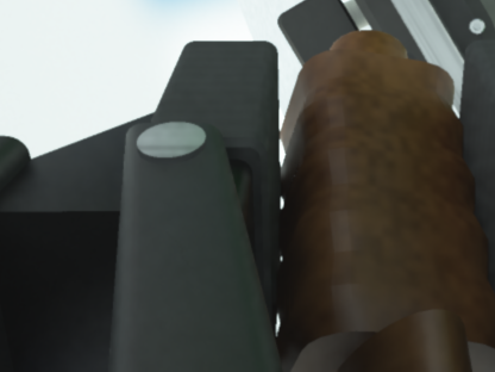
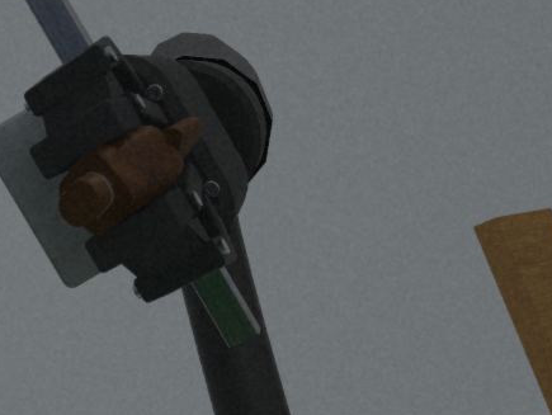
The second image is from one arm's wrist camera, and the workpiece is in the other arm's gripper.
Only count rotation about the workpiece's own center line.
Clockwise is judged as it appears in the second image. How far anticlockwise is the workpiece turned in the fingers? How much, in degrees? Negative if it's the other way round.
13
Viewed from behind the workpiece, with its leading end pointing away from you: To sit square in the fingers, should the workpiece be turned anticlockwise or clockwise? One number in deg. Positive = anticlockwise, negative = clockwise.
13
